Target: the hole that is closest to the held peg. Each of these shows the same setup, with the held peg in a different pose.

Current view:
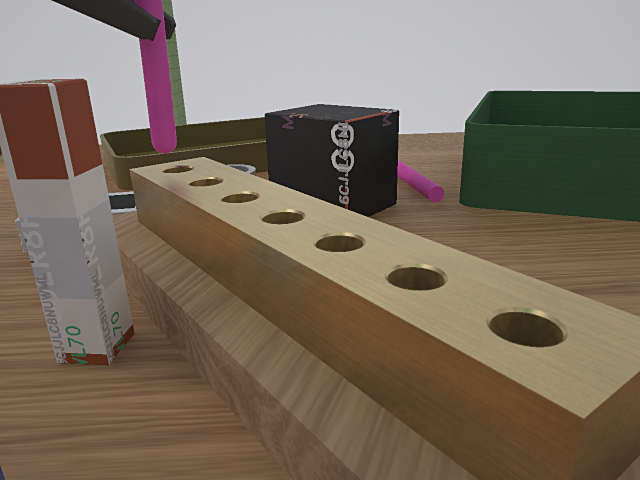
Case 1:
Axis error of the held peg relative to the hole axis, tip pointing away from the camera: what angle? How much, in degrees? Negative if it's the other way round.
1

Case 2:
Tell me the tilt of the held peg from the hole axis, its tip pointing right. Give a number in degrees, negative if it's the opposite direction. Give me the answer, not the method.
-1
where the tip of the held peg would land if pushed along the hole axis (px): [167, 169]
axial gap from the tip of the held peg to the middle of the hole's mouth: 6.4 mm

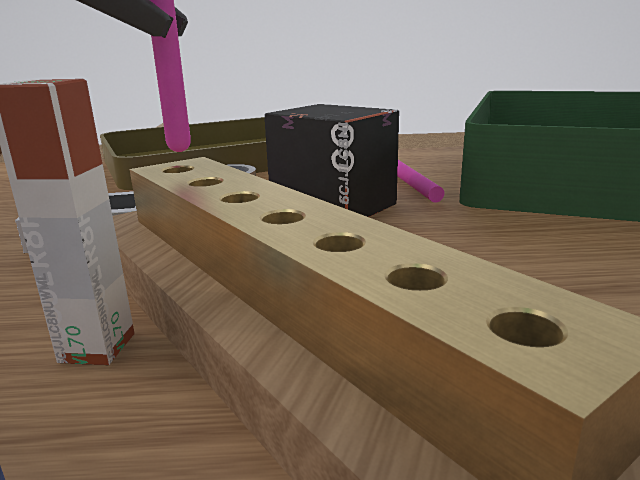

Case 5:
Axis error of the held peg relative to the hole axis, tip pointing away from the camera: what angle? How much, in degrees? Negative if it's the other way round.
0

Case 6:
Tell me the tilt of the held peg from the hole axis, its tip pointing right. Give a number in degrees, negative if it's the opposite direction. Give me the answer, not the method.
0
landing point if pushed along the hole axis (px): [182, 169]
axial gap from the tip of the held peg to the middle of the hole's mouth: 7.0 mm

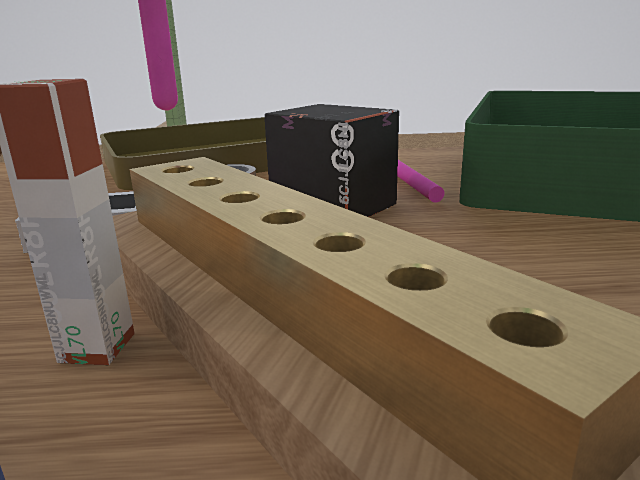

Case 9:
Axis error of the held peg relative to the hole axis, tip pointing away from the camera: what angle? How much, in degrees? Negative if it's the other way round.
0

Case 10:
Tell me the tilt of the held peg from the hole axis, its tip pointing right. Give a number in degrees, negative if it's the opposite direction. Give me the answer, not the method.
0
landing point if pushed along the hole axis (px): [174, 169]
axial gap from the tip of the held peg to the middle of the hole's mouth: 22.9 mm
